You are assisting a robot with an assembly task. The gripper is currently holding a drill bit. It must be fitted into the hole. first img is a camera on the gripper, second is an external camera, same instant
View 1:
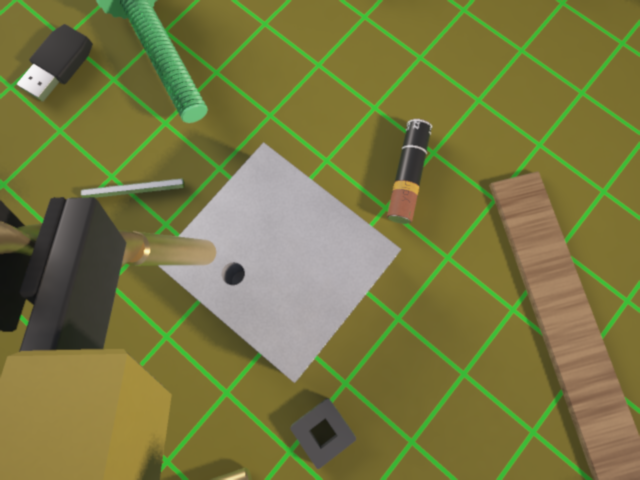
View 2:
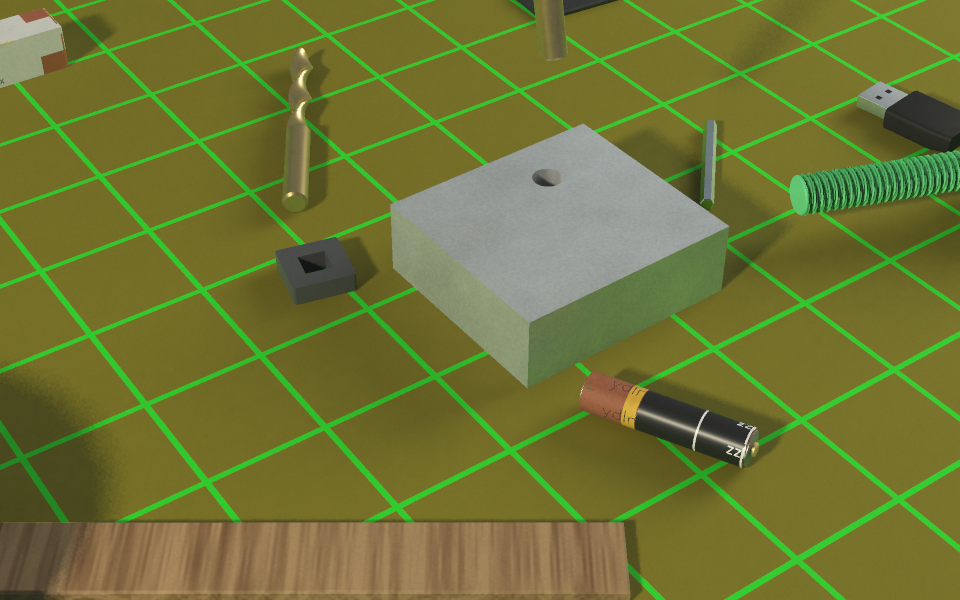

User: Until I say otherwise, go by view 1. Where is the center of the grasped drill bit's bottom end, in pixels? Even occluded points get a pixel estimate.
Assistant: (205, 252)

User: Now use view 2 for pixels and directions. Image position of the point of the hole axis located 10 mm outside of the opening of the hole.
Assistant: (548, 147)

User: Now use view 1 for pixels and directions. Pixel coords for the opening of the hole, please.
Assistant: (233, 273)

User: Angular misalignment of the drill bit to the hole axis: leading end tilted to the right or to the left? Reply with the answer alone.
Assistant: Right

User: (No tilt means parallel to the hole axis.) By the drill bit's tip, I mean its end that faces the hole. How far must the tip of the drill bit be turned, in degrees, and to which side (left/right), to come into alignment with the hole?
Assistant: 11 degrees, left

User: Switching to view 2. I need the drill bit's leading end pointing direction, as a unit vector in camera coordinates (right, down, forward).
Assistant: [0.12, 0.89, 0.44]

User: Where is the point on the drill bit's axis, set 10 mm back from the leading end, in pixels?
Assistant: (550, 20)

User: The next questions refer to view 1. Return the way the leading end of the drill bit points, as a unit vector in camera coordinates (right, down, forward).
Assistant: [0.20, 0.05, 0.98]

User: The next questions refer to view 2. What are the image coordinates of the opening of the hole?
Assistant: (547, 177)

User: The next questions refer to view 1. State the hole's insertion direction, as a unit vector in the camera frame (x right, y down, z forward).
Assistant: [0.01, 0.22, 0.97]

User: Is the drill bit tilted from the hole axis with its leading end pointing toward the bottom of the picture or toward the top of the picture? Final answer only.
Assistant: Up

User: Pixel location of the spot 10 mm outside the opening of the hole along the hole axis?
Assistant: (228, 269)

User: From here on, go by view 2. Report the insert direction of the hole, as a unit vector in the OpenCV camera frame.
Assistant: [0.00, 0.77, 0.64]

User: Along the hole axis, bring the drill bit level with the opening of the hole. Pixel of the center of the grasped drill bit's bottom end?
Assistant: (549, 174)

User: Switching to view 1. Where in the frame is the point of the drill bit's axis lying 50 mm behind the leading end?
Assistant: (95, 246)

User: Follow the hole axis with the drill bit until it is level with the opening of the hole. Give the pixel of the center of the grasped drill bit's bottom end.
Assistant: (229, 272)

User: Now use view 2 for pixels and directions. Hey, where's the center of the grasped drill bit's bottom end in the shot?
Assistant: (553, 57)

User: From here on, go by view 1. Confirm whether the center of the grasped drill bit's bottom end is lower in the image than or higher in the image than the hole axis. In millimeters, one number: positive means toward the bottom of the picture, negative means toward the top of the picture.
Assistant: 0
